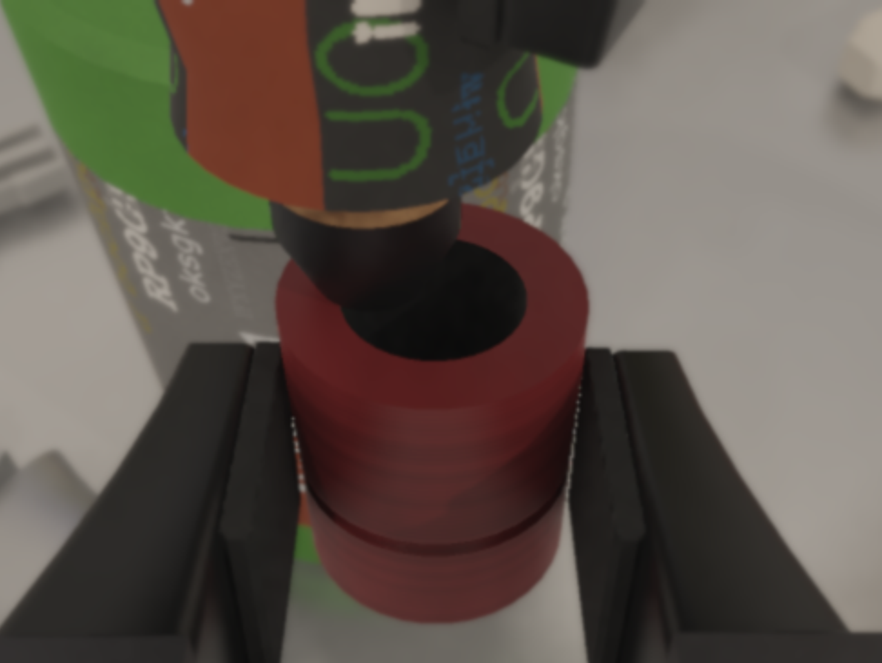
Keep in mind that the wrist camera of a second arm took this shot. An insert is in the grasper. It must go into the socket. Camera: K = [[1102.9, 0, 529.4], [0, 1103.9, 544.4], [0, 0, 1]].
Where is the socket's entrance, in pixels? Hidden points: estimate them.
(434, 296)
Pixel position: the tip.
(371, 274)
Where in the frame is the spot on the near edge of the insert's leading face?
(371, 311)
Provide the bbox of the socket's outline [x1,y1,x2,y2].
[339, 237, 527, 361]
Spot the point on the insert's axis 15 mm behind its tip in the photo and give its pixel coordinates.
(356, 44)
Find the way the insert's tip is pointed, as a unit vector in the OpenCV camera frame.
[-0.06, 0.61, 0.79]
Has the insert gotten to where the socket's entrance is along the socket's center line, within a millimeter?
yes
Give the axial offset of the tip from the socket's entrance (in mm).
0 mm
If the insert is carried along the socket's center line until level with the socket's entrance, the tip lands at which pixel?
(371, 277)
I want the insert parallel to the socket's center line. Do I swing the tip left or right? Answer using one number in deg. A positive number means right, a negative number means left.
0
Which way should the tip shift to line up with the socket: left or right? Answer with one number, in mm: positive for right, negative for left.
4
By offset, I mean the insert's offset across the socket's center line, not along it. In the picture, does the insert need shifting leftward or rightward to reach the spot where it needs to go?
It needs shifting rightward.
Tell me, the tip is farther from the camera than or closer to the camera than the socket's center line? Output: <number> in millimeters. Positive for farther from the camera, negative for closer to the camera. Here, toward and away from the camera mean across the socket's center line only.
2
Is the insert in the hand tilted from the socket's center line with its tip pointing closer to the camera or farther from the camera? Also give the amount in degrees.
closer, 1 degree
